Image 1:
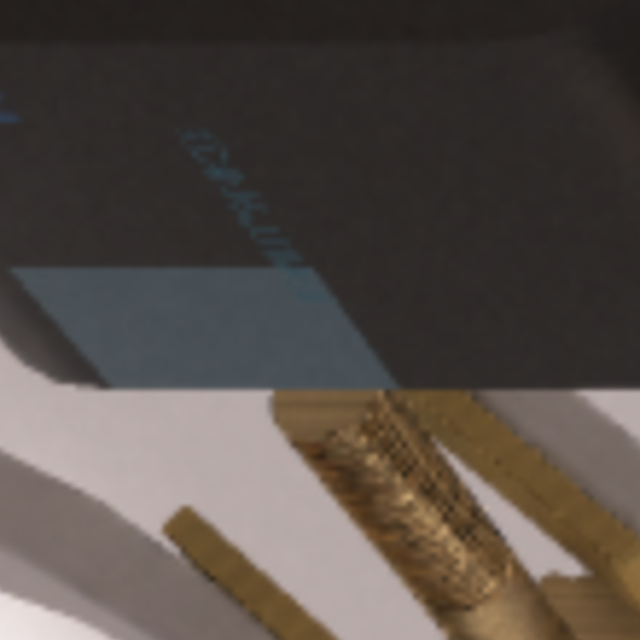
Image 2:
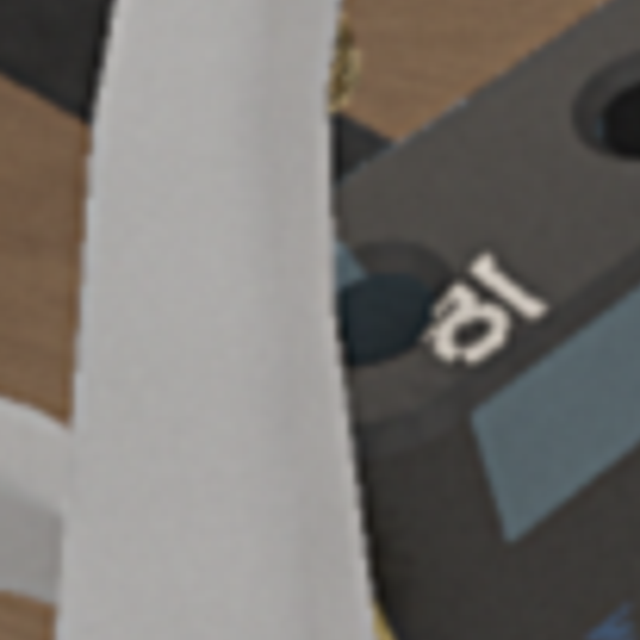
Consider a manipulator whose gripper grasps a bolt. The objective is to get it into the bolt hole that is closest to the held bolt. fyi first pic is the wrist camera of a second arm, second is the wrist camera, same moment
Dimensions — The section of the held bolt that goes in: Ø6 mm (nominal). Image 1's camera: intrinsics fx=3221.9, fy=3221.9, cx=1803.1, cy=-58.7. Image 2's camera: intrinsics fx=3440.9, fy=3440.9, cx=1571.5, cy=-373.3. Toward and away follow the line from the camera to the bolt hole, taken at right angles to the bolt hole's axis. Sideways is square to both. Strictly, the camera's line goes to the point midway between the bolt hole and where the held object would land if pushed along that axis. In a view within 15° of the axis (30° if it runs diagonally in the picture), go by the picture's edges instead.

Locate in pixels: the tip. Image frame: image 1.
(325, 391)
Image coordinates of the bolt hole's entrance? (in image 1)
(200, 226)
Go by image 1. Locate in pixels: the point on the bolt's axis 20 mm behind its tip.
(450, 556)
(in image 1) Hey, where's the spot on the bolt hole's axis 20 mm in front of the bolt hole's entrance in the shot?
(347, 419)
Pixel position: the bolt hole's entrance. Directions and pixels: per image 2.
(371, 303)
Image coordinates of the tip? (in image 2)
(302, 85)
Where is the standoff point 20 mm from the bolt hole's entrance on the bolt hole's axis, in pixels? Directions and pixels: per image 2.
(288, 41)
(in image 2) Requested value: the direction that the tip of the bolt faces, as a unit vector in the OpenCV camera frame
[-0.01, 0.78, 0.63]
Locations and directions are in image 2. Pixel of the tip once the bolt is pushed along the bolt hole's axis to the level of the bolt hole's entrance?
(370, 303)
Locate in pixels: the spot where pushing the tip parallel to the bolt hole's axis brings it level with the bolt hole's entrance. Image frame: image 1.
(200, 226)
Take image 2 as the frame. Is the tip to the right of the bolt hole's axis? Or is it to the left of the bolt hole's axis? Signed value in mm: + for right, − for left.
0
